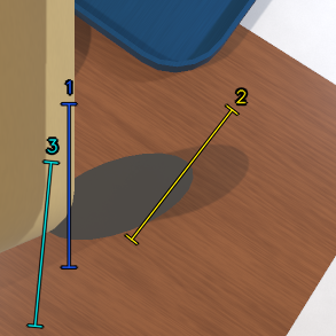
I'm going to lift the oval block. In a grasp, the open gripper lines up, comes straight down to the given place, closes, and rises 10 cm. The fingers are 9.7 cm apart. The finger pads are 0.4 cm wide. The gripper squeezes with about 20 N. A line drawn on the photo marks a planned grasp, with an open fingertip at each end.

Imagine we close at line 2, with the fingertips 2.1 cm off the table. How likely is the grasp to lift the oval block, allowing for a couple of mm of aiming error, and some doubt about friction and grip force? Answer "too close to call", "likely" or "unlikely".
unlikely
